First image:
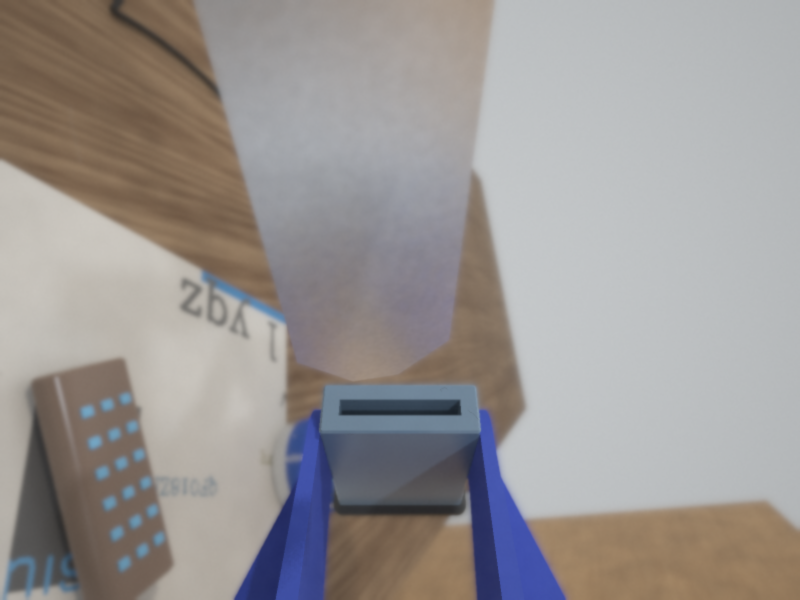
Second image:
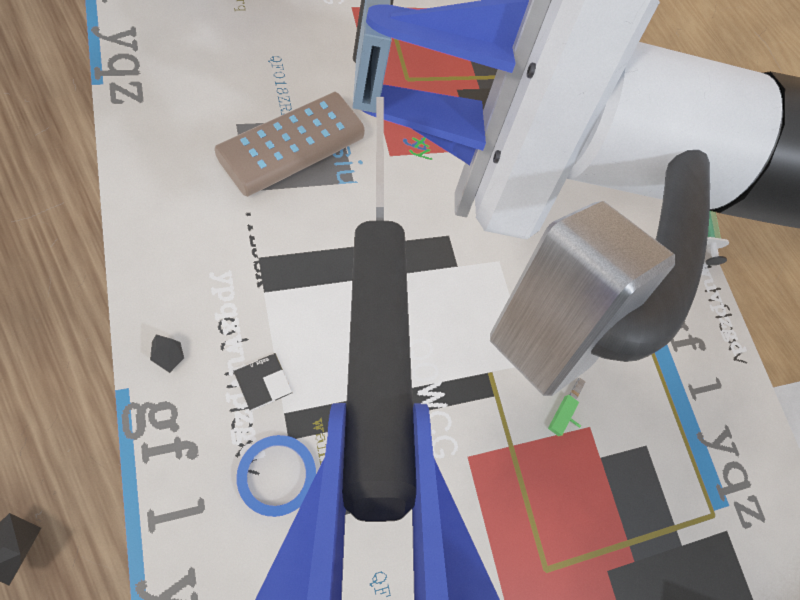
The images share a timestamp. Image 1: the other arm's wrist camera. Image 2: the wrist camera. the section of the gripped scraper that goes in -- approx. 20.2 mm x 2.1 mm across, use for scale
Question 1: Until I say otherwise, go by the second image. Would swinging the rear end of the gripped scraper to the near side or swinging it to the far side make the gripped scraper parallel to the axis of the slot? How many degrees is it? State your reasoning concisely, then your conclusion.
If it were straight, the gripped scraper would be seen about 29° from end-on
It's seen about 29° from end-on
Its rear end leans 29 - 29 = 0°
=> 0°
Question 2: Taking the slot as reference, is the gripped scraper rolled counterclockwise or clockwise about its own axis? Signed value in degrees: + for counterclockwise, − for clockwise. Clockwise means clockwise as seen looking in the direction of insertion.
10
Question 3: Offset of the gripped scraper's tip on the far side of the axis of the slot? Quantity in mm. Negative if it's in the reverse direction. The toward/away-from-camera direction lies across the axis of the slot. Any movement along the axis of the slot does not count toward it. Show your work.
The second image: tip at (379, 113), slot at (371, 76)
The first image: tip at (375, 375), slot at (399, 407)
Let g be the gap along the axis, d the offset away from the second image's camera, and s the offset to the right in the second image
s ≈ 3.3 mm
In the second image it looks 11.4 mm out along the axis: 0.44 g + 0.9 d - 0.02 s = 11.4
In the first image it looks 4.5 mm out along the axis: 0.45 g - 0.14 d - 0.88 s = 4.5
Solving: g = 17.7 mm, d = 4.1 mm
=> 4.1
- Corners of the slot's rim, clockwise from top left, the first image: (339, 399), (460, 399), (461, 415), (338, 415)
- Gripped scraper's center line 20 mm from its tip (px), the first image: (369, 287)
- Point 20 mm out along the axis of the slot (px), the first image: (399, 344)
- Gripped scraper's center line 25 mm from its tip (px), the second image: (379, 155)
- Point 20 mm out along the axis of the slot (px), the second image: (370, 105)
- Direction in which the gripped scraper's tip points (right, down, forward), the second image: [-0.02, -0.75, 0.67]
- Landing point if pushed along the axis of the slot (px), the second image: (380, 87)
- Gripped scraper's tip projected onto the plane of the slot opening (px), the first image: (379, 428)
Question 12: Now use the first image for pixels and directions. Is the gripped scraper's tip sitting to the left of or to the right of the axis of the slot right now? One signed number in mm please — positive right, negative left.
-3.7
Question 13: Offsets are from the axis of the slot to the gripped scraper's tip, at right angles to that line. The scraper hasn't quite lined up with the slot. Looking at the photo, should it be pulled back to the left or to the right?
It should be pulled back to the right.
